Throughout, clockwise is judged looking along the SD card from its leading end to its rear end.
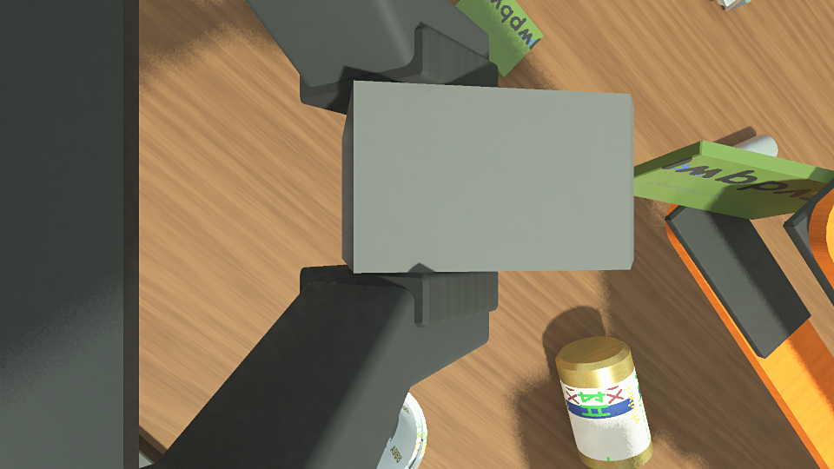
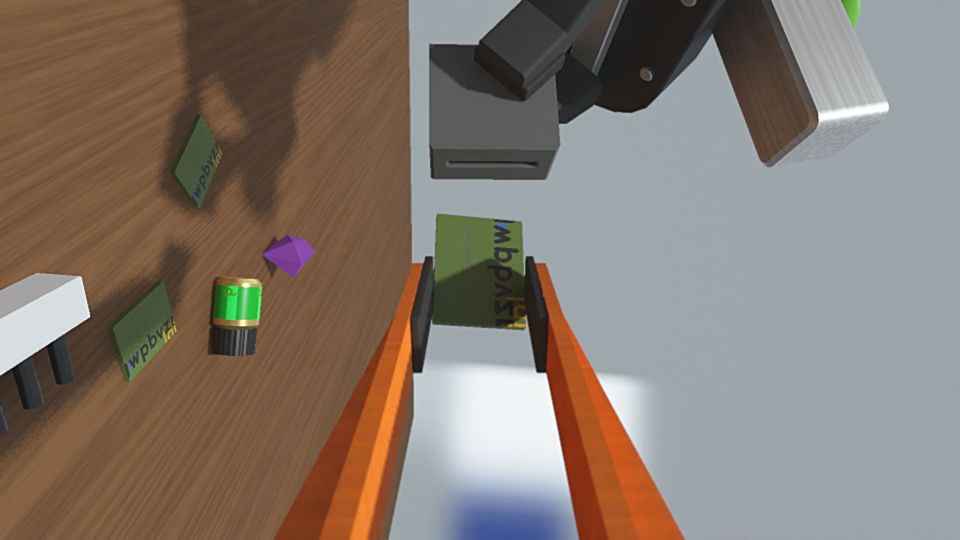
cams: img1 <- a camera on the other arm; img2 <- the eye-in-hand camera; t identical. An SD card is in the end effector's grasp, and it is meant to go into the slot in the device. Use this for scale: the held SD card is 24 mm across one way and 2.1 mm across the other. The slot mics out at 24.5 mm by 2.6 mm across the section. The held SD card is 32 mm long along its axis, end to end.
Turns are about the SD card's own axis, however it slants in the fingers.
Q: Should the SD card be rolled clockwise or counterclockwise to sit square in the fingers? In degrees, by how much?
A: 10° clockwise
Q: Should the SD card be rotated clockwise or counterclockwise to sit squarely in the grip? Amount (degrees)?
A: 10° clockwise
